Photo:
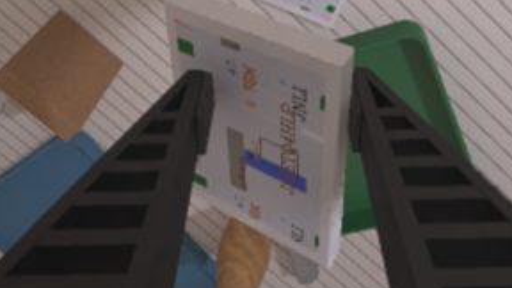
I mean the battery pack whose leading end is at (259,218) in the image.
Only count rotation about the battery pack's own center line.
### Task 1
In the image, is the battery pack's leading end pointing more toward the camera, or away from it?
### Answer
Away
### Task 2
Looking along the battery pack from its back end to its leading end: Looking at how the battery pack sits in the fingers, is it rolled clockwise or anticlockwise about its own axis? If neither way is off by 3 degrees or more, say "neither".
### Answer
Clockwise
